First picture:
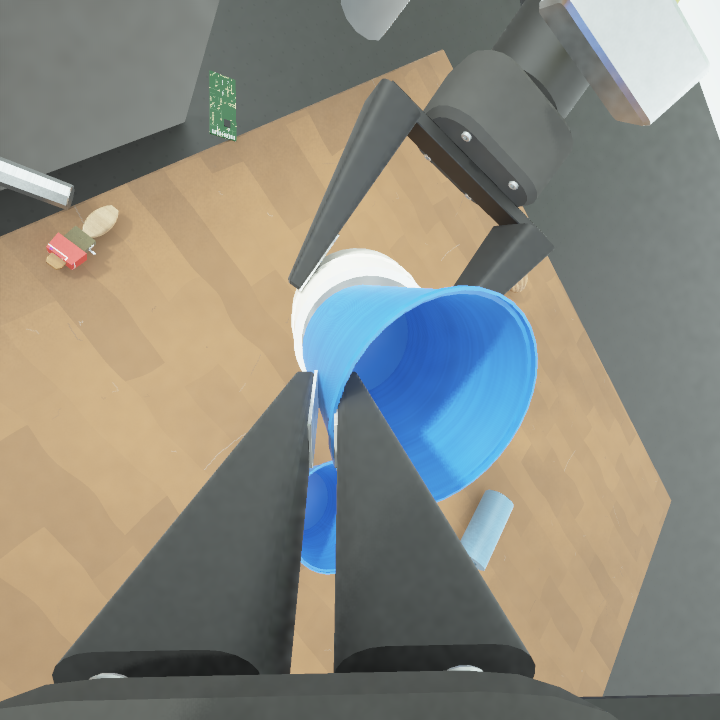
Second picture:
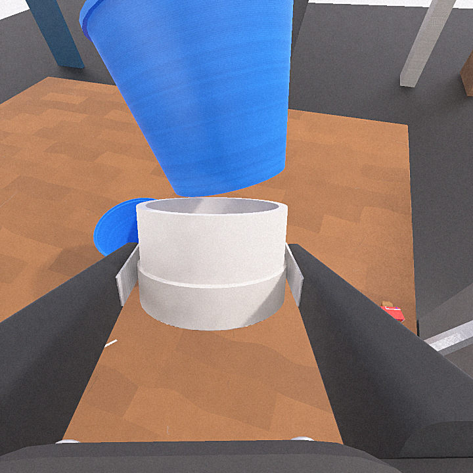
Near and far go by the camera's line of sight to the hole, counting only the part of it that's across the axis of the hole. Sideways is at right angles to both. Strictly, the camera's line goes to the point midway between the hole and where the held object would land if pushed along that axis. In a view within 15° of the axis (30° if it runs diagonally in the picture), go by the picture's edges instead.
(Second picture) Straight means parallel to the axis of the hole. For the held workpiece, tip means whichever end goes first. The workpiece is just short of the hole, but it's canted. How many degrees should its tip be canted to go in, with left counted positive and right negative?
+14°

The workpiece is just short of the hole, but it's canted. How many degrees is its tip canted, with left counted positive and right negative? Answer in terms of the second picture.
-14°

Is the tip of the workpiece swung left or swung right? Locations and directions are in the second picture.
It's swung right.

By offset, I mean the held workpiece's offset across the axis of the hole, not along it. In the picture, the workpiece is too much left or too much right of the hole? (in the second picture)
Too much right

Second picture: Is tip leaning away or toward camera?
away

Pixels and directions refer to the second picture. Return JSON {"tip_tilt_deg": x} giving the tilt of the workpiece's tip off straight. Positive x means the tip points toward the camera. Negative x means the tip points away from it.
{"tip_tilt_deg": -11}
